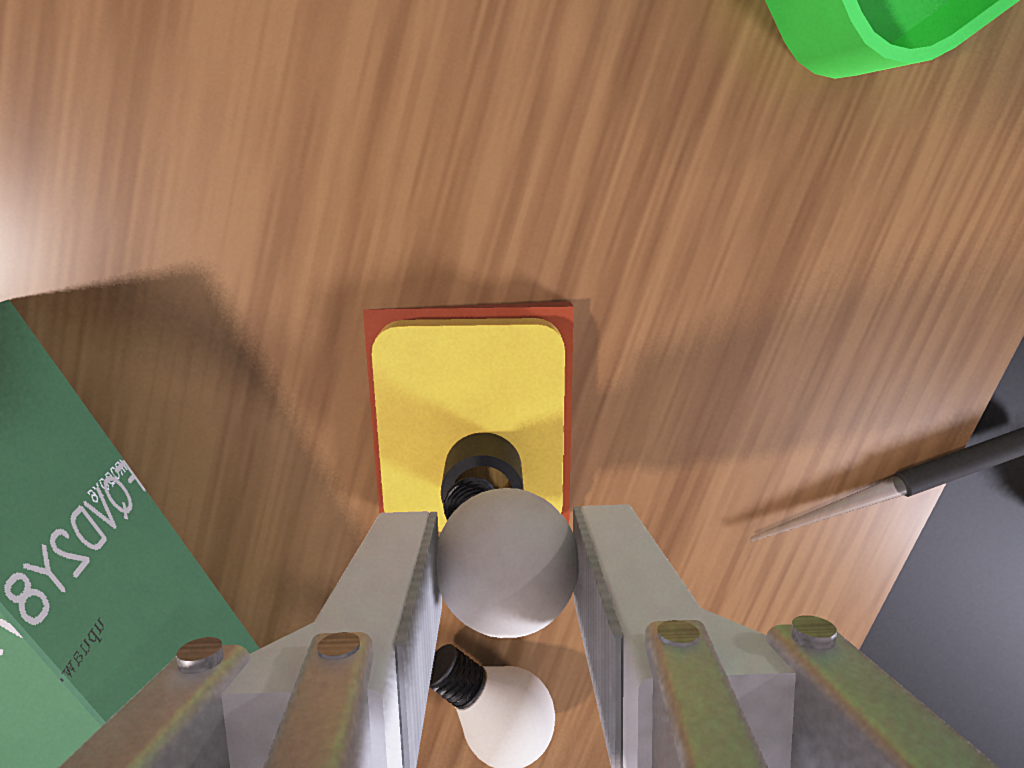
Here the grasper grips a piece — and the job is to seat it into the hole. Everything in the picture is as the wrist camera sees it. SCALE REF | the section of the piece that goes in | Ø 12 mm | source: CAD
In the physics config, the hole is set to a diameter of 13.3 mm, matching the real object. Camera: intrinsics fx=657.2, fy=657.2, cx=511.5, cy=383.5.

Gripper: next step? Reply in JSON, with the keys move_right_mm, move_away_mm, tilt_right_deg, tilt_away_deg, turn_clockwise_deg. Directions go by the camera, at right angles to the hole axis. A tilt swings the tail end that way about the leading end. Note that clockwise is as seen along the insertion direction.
{"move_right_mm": 2.7, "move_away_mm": 0.3, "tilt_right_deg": -16, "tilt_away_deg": 6, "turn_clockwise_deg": 0}
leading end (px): (469, 502)
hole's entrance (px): (482, 493)
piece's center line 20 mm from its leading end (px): (495, 543)
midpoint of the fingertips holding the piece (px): (506, 556)
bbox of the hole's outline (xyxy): [452, 466, 512, 520]
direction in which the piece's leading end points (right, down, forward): [-0.30, -0.22, 0.93]
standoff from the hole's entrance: 4.7 mm
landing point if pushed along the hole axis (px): (470, 491)
